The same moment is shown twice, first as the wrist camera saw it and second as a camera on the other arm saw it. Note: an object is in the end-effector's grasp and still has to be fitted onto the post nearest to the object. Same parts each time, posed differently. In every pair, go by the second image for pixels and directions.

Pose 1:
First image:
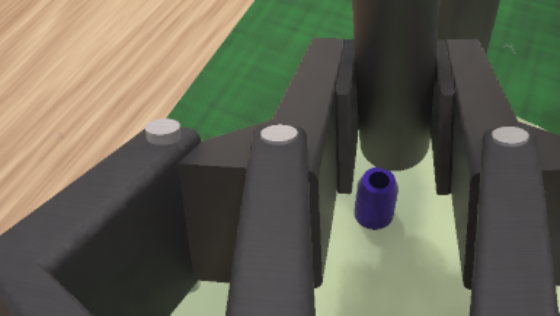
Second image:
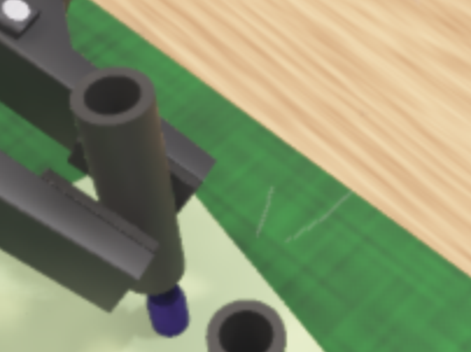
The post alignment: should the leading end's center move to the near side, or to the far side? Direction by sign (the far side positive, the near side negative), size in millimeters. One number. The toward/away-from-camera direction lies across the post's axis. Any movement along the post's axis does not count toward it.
+1.5

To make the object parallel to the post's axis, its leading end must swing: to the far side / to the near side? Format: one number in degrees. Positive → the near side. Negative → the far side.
-7

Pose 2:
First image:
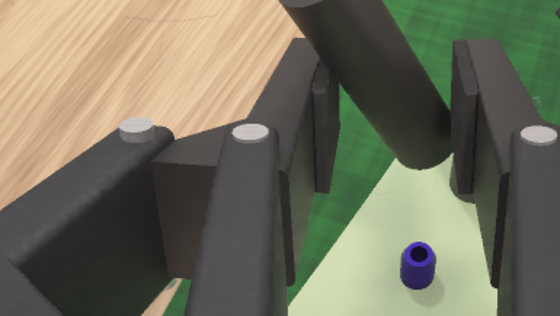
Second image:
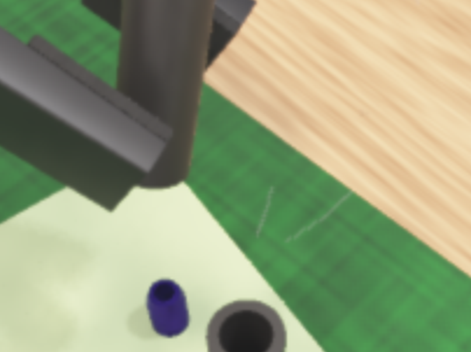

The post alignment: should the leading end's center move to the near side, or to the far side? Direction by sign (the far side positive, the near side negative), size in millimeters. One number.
+1.8

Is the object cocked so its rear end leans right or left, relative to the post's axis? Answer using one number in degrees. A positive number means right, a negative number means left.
+15

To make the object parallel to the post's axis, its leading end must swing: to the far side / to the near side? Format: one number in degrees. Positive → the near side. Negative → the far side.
-18

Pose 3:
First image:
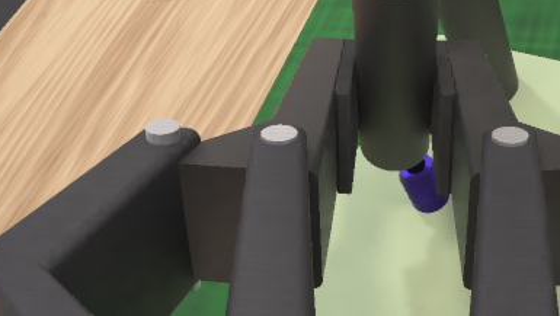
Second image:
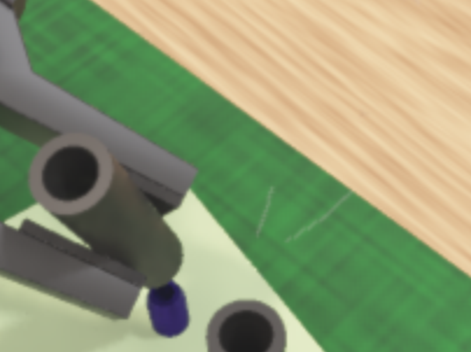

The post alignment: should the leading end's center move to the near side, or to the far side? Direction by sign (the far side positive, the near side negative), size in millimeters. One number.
-2.1

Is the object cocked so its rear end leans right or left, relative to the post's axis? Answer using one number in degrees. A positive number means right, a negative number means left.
-11

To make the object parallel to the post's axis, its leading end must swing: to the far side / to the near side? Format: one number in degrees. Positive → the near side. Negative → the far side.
+12

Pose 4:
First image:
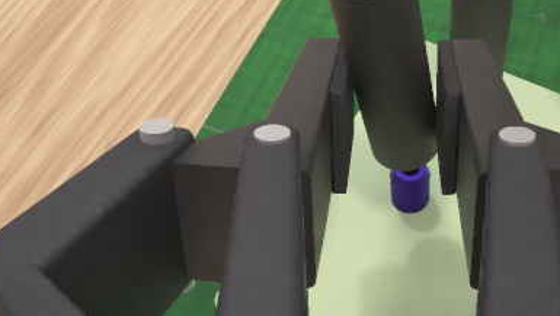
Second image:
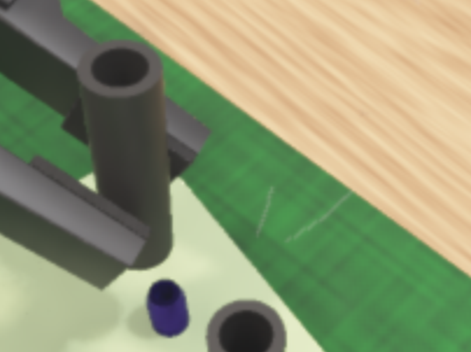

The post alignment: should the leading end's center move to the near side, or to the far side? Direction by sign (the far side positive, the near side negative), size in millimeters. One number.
-3.3

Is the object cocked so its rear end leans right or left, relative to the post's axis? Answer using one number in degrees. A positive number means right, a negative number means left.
+5

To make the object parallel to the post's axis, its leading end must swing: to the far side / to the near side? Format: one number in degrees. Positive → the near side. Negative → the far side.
-5
